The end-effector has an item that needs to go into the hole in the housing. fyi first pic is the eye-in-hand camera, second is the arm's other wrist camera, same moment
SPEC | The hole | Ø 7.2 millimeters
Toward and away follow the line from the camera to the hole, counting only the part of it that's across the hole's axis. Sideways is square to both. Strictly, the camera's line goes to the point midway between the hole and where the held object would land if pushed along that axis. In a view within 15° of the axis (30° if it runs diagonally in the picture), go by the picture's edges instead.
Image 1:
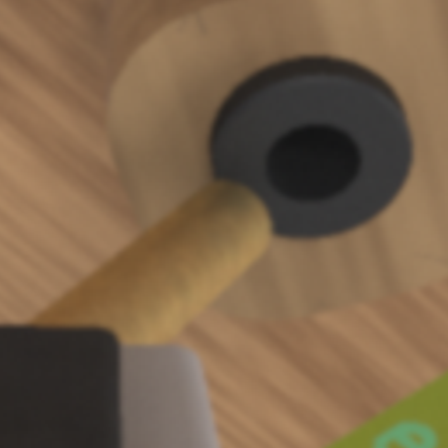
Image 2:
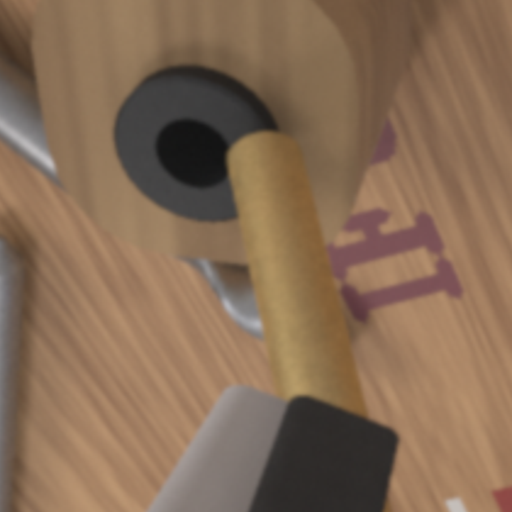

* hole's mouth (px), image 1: [312, 163]
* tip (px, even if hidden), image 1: [232, 220]
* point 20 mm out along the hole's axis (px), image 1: [350, 346]
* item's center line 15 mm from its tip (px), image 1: [143, 295]
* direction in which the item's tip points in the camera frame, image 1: [0.48, -0.31, 0.82]
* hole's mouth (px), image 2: [194, 154]
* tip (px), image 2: [263, 151]
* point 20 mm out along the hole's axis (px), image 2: [116, 265]
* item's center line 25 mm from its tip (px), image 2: [317, 384]
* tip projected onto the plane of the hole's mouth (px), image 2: [267, 144]
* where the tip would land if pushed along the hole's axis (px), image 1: [230, 208]

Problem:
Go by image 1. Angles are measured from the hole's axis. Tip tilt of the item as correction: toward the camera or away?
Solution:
As correction, the tip should be tilted 20° toward the camera.

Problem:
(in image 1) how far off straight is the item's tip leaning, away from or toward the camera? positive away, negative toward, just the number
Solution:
+20°

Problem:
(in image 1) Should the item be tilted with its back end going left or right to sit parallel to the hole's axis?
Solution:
right

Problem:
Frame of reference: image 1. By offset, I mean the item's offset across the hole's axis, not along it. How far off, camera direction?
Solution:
2.9 mm too far from the camera.

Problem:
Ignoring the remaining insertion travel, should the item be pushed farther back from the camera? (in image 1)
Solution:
No.

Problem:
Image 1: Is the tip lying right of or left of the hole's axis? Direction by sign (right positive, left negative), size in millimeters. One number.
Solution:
-6.6

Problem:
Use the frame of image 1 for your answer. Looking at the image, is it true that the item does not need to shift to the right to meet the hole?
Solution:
No

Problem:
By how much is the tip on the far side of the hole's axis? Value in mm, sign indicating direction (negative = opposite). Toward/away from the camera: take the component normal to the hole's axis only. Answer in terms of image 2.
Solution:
-5.2

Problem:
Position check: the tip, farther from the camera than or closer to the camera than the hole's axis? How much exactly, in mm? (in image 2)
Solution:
closer, 5.2 mm
